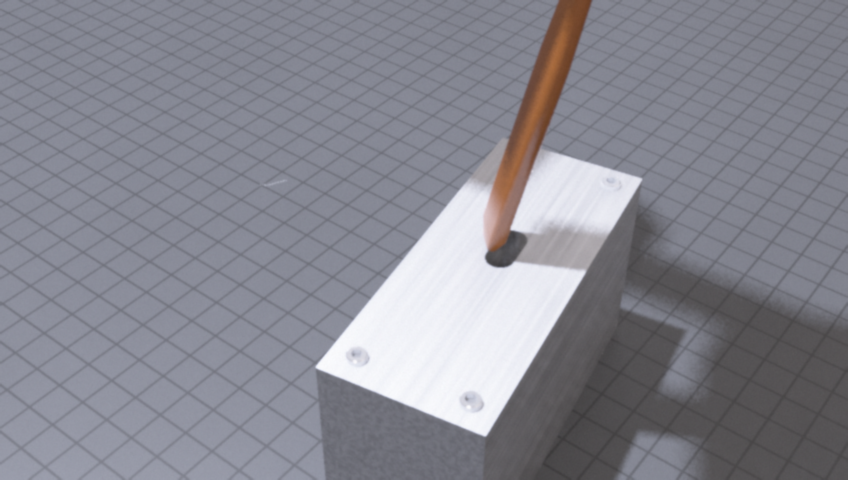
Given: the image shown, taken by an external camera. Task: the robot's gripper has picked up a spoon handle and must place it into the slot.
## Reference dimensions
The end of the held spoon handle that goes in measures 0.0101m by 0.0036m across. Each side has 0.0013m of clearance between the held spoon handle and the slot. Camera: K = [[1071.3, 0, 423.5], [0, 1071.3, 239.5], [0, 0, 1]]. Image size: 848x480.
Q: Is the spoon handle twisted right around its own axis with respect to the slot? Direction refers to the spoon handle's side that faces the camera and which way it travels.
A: Yes
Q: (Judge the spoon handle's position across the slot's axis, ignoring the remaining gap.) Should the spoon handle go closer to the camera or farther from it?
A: Closer
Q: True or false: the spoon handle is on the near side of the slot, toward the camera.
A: False
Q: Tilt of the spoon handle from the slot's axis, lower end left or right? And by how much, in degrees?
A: Left, 12°
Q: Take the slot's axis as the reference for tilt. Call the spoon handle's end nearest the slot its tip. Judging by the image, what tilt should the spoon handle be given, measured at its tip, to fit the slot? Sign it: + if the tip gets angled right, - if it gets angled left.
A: 12°
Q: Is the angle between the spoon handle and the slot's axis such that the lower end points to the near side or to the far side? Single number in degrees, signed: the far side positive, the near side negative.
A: 1
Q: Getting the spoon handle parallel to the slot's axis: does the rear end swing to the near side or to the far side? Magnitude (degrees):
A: Far side, 1°
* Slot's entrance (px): [506, 248]
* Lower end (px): [489, 241]
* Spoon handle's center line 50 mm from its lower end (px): [561, 39]
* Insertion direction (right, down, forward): [-0.01, 0.76, 0.65]
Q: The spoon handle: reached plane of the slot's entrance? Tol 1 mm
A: Yes
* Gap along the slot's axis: 1 mm
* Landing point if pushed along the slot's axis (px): [489, 243]
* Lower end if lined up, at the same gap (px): [506, 246]
